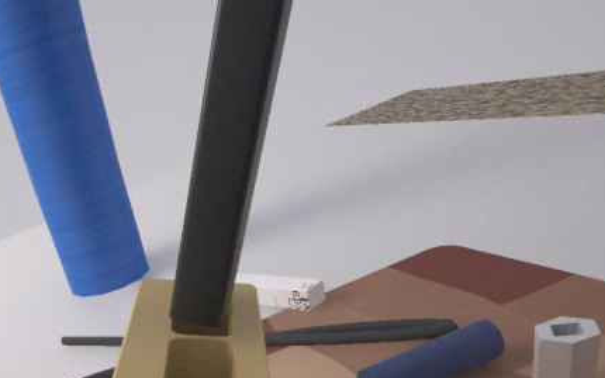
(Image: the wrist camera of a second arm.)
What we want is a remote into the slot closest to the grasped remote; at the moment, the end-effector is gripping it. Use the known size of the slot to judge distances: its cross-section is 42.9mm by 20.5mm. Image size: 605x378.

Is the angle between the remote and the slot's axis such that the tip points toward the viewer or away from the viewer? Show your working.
If it were straight, the remote would be seen about 67° from end-on
It's seen about 72° from end-on
Its rear end leans 72 - 67 = 5° away from the viewer, so its tip points toward the viewer
Final answer: toward
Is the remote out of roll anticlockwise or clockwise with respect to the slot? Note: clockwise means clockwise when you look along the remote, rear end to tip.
clockwise
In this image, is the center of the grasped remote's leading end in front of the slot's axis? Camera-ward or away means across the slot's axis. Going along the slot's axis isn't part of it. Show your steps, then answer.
Tip at [202, 304], slot at [203, 308]
Gap along the axis ≈ 2.6 mm
Pushed straight in, it lands at [202, 311]
Its miss has a component of 3.4 px toward the viewer
Scale that way ≈ 1.17 px/mm
Offset = 3.4 / 1.17 = 2.9 mm
Final answer: yes
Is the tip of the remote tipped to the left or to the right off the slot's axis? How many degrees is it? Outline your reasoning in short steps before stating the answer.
Tip at [202, 304]
50 mm back along its center line: [231, 145]
If it were straight, that would be at [214, 145]
The difference has a component of 17.7 px to the right
At about 3.39 px/mm, that's 17.7 / 3.39 = 5.2 mm
Its rear end leans asin(5.2 / 50) = 6° that way, so its tip points to the left
Final answer: 6° left
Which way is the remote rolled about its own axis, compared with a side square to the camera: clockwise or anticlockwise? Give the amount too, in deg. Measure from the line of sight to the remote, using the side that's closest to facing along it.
6° clockwise
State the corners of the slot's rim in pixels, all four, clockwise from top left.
[176, 284], [231, 287], [234, 337], [169, 333]
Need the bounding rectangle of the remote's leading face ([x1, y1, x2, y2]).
[167, 284, 233, 328]
